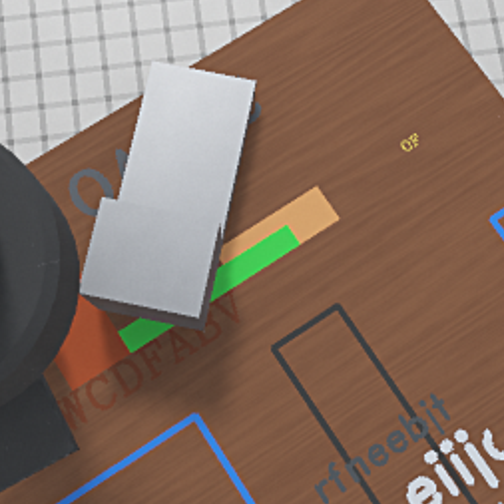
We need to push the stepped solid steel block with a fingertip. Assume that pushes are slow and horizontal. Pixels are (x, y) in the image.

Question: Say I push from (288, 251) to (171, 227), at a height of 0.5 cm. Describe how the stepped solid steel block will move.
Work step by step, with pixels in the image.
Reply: In the image, it goes mostly left.
The center of mass is at (168, 220). Projected to the push's height, it's at (171, 227).
The push's line passes through the center of mass.
Pushing left, through the center of mass, slides it with almost no turn.
Answer: It slides along with almost no turn.
